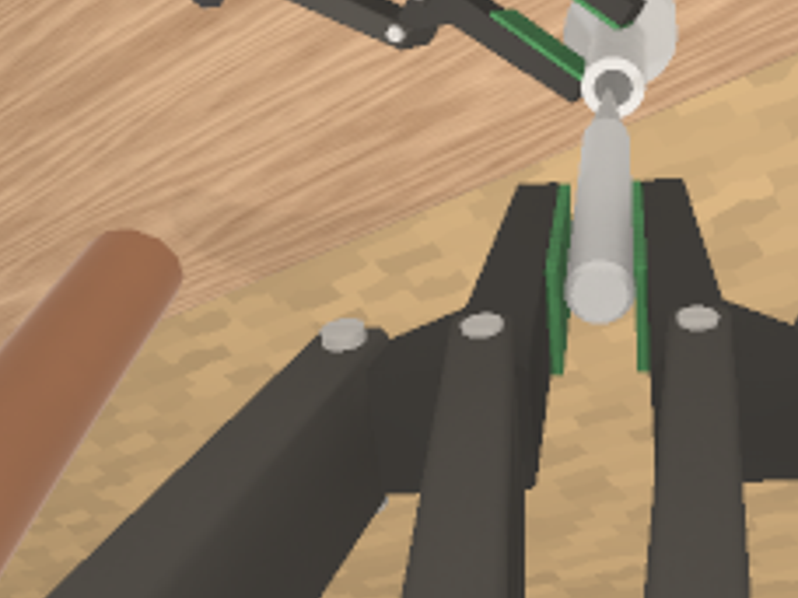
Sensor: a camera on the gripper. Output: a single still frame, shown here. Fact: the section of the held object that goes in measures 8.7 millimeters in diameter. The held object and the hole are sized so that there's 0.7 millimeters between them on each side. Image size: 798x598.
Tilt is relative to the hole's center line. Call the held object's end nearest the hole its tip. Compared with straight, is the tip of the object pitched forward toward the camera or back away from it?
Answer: The tip is pitched back away from the camera.

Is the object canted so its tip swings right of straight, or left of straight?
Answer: Left
